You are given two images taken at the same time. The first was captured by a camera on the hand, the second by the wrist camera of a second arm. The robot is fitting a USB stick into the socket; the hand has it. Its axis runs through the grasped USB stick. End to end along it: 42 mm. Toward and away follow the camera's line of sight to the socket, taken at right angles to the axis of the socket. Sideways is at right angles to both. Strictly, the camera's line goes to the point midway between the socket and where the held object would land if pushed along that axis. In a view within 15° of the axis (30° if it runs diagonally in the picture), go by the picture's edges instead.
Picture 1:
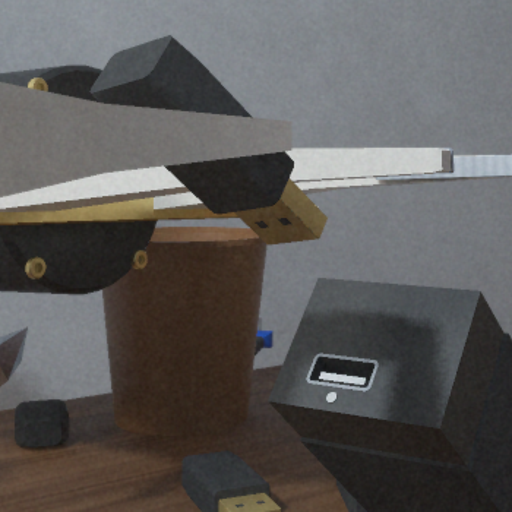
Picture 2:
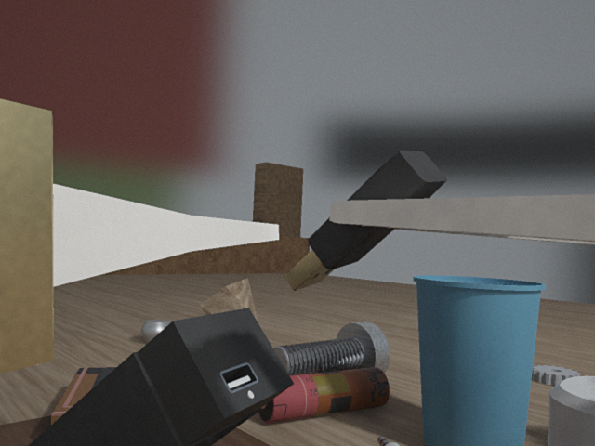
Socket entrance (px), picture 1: (342, 371)
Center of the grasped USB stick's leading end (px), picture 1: (298, 232)
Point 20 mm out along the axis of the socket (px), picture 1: (295, 314)
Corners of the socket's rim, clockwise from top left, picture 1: (318, 356), (376, 363), (367, 388), (308, 380)
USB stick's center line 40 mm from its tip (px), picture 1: (140, 74)
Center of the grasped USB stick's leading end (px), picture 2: (302, 279)
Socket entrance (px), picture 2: (239, 377)
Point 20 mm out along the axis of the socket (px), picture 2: (293, 336)
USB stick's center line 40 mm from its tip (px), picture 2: (416, 173)
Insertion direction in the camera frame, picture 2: [-0.71, 0.62, 0.33]
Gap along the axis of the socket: 0.0300 m
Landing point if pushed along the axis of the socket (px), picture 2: (224, 343)
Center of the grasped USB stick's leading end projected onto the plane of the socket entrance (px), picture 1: (365, 324)
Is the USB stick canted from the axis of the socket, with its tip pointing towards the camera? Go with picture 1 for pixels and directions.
Yes
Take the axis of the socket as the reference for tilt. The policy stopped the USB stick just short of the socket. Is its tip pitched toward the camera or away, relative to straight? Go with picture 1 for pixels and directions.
Its tip is pitched toward the camera.
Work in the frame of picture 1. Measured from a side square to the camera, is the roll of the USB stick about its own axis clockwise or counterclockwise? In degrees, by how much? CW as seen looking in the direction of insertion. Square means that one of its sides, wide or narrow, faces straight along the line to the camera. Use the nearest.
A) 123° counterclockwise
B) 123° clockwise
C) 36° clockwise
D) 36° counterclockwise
D
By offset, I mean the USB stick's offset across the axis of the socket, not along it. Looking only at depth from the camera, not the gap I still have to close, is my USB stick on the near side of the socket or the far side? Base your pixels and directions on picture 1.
It's on the far side.
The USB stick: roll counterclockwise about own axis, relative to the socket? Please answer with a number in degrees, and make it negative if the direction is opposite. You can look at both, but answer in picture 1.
+1
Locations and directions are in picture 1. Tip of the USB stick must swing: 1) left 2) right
1
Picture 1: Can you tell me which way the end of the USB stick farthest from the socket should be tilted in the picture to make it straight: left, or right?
Right
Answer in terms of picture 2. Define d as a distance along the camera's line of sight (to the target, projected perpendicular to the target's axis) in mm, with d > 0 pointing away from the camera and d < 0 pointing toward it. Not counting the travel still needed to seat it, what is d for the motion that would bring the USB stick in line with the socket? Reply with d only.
-3.2
